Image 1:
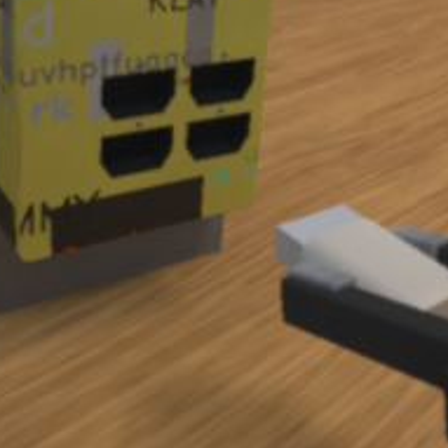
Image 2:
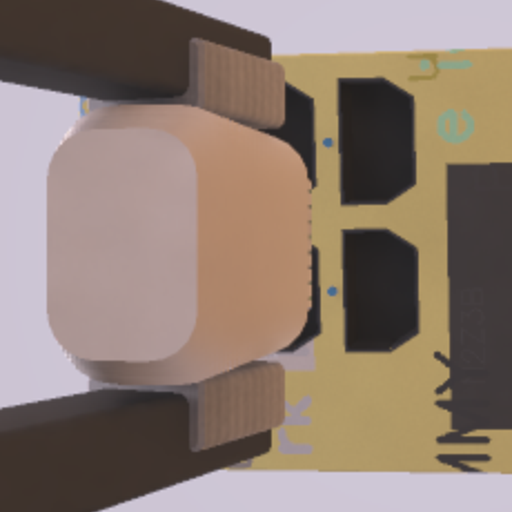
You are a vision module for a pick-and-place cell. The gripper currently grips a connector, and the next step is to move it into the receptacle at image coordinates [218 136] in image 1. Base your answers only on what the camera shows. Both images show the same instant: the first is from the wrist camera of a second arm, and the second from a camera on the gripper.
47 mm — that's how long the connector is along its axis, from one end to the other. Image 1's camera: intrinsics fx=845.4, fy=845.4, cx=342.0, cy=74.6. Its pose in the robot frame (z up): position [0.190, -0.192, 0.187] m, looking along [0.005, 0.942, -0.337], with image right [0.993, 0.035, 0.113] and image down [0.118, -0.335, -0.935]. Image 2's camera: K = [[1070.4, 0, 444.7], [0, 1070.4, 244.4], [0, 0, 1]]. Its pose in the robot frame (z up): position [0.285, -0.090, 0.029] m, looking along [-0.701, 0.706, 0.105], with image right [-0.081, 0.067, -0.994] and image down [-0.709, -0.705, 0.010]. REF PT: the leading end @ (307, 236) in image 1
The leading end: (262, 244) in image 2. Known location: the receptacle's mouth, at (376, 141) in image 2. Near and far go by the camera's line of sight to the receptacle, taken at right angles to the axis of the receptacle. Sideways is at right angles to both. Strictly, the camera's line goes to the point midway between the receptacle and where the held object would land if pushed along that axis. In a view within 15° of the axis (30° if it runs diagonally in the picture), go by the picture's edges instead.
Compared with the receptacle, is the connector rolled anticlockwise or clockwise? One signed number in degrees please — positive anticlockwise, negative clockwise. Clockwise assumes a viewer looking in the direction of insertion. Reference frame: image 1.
-1
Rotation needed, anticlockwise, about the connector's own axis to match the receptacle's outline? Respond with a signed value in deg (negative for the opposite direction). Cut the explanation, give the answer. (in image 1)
+1
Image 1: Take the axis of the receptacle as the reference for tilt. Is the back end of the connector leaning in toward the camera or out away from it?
away
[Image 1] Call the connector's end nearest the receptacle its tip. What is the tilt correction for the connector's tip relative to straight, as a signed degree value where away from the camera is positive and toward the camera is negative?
+4°
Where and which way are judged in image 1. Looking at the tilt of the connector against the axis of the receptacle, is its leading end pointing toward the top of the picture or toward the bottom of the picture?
Down
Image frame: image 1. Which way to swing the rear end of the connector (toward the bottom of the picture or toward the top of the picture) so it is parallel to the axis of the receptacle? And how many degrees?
3° down
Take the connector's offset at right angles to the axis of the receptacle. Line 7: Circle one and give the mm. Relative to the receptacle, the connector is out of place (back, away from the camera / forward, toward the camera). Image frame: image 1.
Forward, toward the camera, 13 mm
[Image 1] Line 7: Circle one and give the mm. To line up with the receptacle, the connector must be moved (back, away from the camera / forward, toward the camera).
Back, away from the camera, 13 mm
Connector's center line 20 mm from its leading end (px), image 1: (358, 271)
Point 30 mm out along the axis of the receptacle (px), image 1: (265, 173)
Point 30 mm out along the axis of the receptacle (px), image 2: (347, 141)
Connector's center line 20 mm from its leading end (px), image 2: (215, 244)
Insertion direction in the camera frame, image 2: [0.10, -0.09, 0.99]
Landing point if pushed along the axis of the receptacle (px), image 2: (361, 211)
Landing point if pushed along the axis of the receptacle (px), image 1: (182, 134)
